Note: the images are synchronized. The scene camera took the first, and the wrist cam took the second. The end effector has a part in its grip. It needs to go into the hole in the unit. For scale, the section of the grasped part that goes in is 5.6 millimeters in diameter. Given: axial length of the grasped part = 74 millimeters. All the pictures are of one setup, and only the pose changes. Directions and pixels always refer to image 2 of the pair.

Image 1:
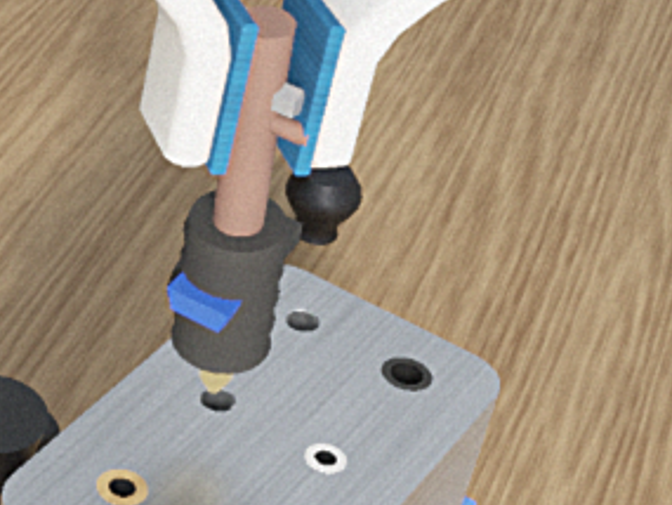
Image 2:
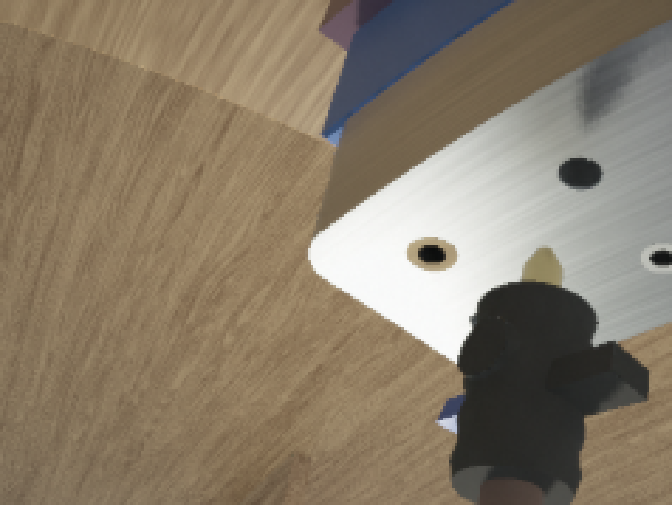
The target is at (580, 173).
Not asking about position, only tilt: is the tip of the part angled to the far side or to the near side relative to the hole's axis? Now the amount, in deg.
near side, 4°

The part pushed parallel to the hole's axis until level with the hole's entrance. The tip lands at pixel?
(547, 206)

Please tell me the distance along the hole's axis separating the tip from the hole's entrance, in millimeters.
9 mm

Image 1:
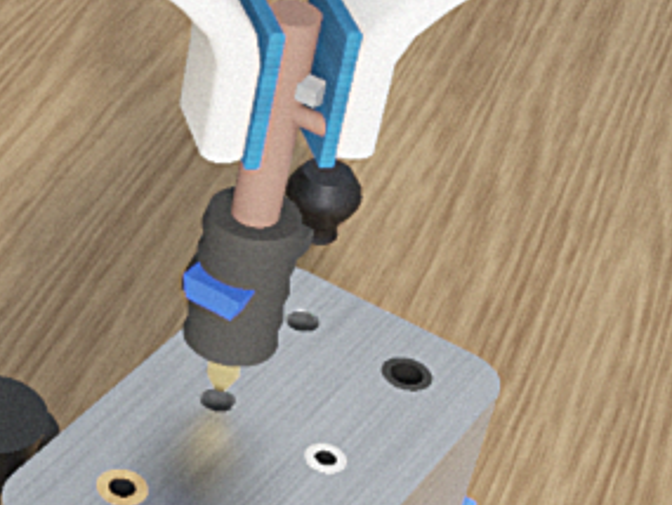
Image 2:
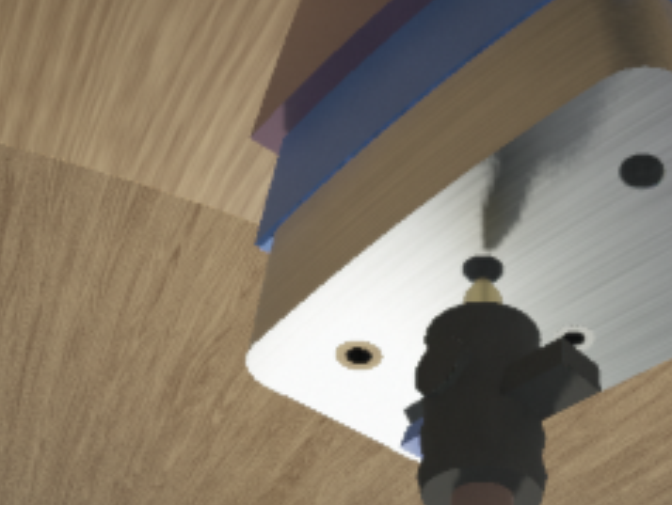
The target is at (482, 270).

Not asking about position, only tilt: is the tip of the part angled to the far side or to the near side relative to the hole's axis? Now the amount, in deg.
0°

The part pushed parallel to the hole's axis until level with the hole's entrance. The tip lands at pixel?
(482, 270)

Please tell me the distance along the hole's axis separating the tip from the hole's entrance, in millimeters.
3 mm

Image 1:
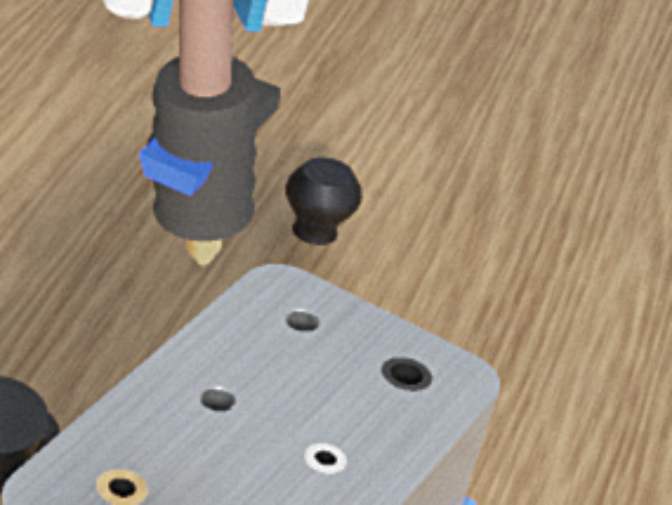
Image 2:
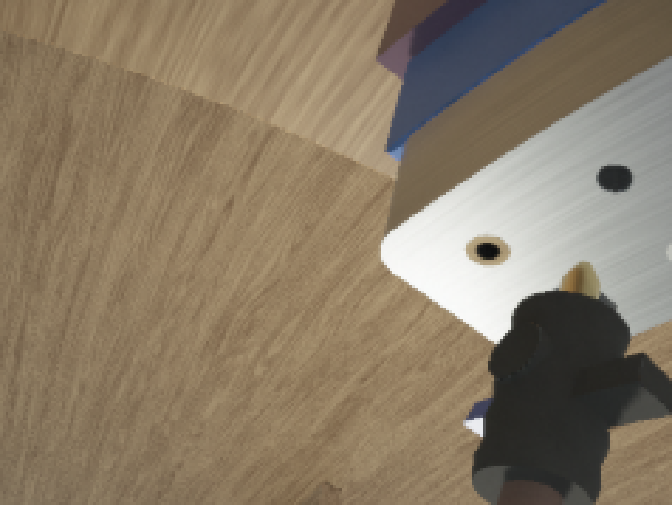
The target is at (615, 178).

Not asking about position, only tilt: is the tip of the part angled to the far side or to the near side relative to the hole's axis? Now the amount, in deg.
near side, 3°

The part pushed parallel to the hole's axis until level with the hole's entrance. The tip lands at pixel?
(584, 154)

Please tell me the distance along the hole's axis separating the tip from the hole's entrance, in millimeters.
27 mm
